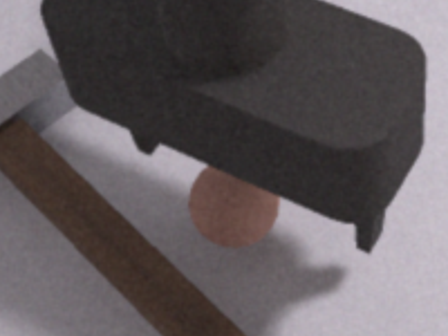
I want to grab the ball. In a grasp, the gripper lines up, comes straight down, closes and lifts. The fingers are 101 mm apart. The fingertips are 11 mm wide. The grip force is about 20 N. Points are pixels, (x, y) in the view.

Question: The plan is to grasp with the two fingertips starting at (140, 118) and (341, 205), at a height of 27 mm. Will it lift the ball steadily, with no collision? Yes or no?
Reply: No
